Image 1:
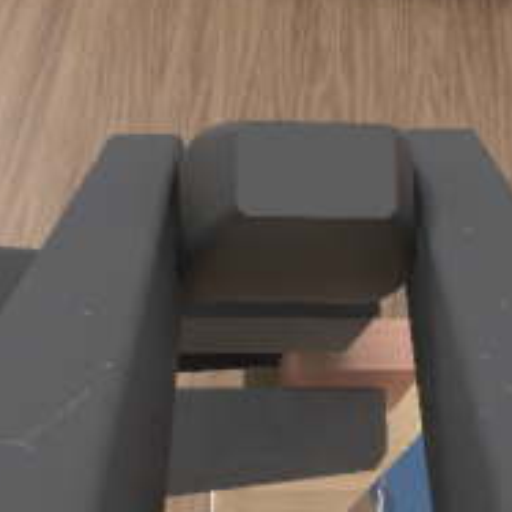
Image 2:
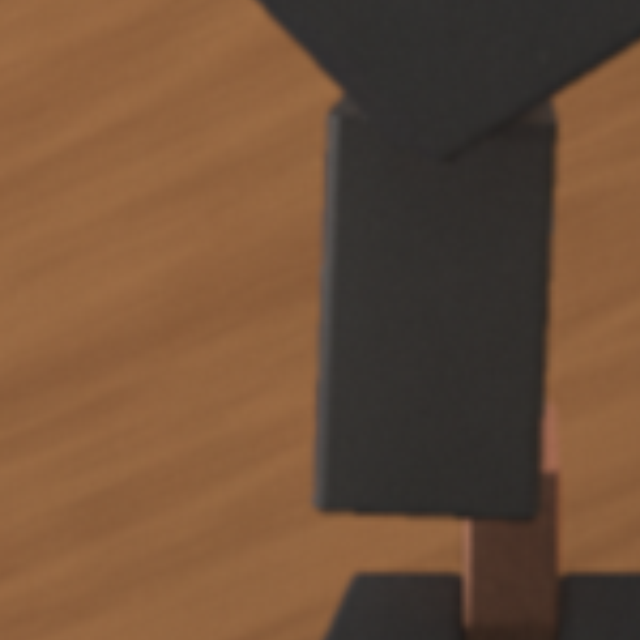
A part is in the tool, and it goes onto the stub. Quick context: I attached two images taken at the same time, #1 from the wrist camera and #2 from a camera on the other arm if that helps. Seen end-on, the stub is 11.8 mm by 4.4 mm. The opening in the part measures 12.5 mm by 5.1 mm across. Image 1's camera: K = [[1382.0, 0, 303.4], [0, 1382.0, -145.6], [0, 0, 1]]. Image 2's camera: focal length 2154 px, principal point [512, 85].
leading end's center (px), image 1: [256, 300]

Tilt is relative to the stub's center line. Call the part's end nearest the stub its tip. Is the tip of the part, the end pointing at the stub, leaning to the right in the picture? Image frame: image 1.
No

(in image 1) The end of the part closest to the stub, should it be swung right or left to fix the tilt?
It should be swung right.
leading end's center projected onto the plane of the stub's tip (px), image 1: [255, 303]
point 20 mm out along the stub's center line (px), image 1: [393, 285]
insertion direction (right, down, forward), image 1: [-0.09, 0.53, 0.85]

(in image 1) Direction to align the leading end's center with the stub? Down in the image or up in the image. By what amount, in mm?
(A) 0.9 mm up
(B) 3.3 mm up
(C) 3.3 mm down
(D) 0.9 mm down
C
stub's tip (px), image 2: [511, 435]
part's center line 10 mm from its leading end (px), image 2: [442, 241]
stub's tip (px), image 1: [361, 343]

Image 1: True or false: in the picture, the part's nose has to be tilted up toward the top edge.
False
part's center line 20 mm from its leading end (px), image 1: [280, 247]
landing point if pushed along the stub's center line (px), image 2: [432, 495]

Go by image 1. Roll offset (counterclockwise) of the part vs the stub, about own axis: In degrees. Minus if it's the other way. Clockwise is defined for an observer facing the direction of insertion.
0
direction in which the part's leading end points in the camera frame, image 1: [-0.12, 0.49, 0.86]
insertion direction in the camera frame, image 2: [0.00, 0.99, 0.11]
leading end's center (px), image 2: [432, 466]
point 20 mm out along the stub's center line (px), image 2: [511, 24]
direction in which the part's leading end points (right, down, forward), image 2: [-0.04, 1.00, 0.08]

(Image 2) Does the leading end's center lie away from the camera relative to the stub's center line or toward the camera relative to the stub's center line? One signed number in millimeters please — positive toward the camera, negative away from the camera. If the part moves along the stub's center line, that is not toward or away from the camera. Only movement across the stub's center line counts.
9.5

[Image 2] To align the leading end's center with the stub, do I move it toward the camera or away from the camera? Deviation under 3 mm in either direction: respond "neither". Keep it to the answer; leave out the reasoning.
away
